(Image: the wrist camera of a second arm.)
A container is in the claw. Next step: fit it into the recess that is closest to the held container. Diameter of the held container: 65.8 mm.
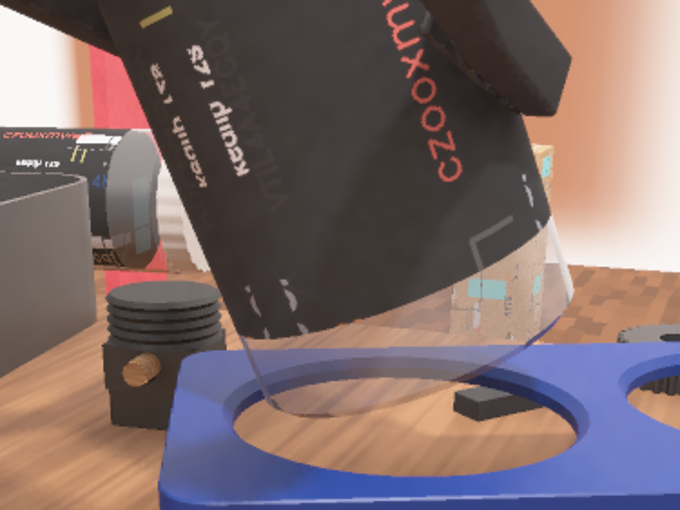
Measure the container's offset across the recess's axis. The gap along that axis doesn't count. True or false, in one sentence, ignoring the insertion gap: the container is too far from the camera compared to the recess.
True, it is too far from the camera.
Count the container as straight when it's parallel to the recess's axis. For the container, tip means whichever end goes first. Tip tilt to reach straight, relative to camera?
3° toward the camera.
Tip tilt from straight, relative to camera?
3° away from the camera.
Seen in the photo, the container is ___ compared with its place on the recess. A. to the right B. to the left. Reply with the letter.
A
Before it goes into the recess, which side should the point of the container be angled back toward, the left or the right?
It should be angled back toward the left.
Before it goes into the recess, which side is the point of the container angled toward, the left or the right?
It's angled toward the right.
